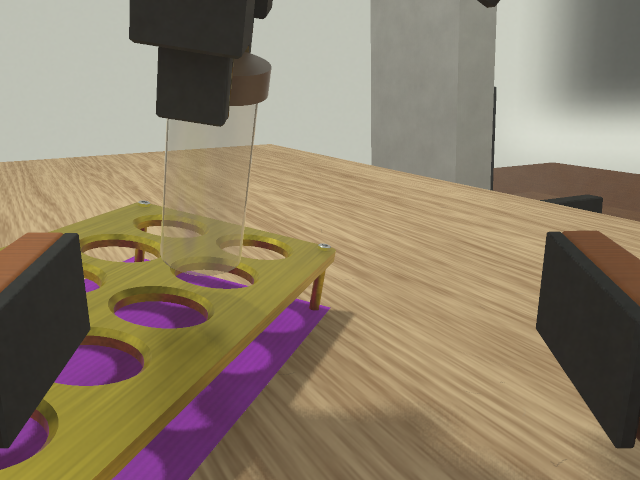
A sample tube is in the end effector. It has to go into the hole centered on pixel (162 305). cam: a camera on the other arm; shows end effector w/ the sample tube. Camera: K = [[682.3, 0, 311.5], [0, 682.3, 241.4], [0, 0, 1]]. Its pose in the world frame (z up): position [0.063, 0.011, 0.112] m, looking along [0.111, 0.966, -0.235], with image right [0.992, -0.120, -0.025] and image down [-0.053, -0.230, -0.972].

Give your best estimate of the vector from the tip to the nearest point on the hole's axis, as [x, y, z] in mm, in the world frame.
[-11.0, -10.8, 1.1]

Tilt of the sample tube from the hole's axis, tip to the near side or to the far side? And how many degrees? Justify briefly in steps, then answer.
Tip at [200, 256]
30 mm back along its center line: [207, 179]
If it were straight, that would be at [210, 173]
The difference has a component of 3.8 px to the near side
At about 0.64 px/mm, that's 3.8 / 0.64 = 5.9 mm
Its back end leans asin(5.9 / 30) = 11° that way, so its tip points to the far side
=> Far side, 11 degrees

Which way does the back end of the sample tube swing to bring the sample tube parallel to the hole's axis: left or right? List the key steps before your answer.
Tip at [200, 256]
30 mm back along its center line: [207, 179]
If it were straight, that would be at [210, 173]
The difference has a component of 3.2 px left
At about 3.02 px/mm, that's 3.2 / 3.02 = 1.1 mm
Its back end leans asin(1.1 / 30) = 2° that way, so its tip points right
=> Right

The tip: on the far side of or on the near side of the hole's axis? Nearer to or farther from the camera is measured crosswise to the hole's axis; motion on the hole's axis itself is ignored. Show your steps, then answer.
Tip at [200, 256], hole at [162, 305]
Gap along the axis ≈ 15.4 mm
Pushed straight in, it lands at [196, 297]
Its miss has a component of 11.6 px to the far side
Scale that way ≈ 1.12 px/mm
Offset = 11.6 / 1.12 = 10.4 mm
=> Far side

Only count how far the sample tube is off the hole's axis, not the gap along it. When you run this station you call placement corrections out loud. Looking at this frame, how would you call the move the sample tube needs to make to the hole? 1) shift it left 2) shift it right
1

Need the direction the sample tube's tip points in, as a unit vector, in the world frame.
[-0.14, 0.27, -0.95]

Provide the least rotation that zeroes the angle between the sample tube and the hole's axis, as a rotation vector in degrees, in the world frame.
[-11, 2, 2]

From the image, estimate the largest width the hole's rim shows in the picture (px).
95 px

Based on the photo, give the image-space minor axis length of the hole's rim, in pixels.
37 px

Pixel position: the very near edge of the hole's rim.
[158, 325]

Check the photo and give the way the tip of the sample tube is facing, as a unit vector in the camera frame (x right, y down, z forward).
[-0.14, 0.87, 0.47]

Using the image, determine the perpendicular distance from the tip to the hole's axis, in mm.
15.4 mm

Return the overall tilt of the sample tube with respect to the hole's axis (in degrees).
11 degrees
